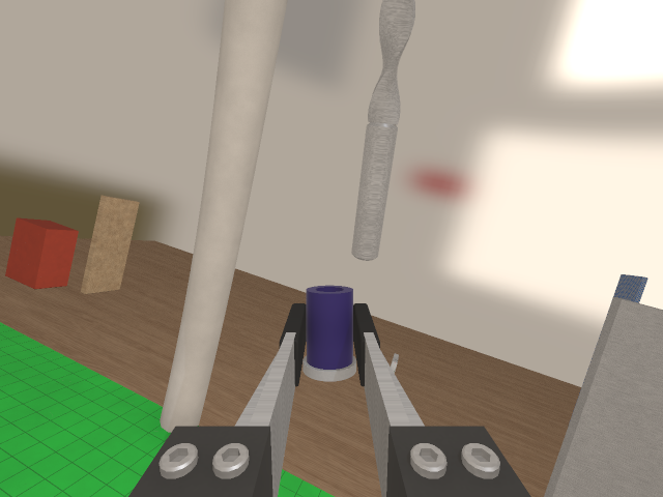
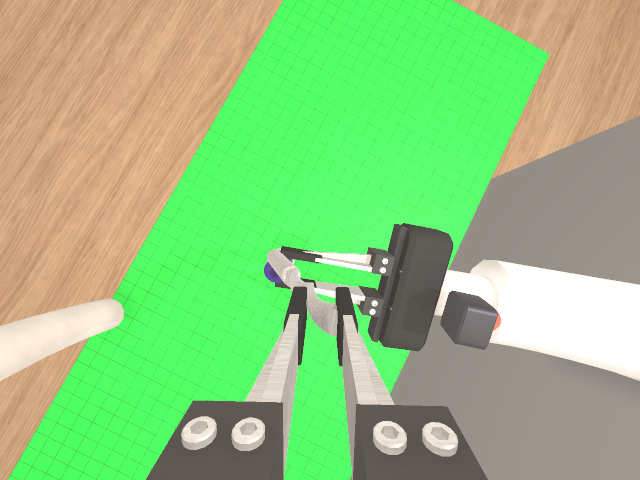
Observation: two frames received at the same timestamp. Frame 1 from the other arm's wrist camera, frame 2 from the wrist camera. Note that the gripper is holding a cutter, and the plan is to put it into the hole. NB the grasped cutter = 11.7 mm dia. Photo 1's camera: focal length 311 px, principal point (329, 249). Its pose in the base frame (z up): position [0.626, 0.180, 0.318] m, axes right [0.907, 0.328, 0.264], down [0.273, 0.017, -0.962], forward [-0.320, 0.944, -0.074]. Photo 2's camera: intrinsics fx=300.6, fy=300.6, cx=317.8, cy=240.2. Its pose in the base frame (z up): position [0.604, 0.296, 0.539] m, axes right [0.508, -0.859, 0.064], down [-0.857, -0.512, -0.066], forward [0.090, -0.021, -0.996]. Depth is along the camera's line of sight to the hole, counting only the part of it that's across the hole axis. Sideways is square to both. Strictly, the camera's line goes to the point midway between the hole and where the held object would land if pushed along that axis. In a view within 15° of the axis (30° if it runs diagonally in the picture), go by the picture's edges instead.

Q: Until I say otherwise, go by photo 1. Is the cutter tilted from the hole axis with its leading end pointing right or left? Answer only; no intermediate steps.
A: left

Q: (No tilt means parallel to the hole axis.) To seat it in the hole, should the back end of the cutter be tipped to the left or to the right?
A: left

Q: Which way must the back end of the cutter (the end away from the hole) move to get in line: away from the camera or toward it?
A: Away from the camera

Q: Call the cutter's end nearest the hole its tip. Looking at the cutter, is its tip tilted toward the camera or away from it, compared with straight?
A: away

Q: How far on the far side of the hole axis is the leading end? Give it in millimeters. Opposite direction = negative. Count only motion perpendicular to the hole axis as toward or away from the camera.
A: +3

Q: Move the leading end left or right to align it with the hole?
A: left

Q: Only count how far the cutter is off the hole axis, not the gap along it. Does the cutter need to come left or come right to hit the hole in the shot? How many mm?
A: Left, 15 mm
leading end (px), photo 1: (364, 256)
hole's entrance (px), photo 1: (329, 289)
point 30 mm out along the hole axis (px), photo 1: (329, 219)
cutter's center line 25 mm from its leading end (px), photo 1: (372, 199)
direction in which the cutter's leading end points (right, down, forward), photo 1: [-0.08, 0.92, 0.38]
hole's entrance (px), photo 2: (276, 270)
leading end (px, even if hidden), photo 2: (274, 256)
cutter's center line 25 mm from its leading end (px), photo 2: (281, 264)
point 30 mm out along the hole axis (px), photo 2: (269, 282)
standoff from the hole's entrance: 14 mm
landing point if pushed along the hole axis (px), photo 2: (277, 252)
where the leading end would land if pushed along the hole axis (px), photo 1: (364, 288)

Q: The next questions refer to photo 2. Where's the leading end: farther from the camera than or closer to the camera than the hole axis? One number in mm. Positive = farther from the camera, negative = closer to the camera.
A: -14

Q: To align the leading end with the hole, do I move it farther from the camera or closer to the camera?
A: farther
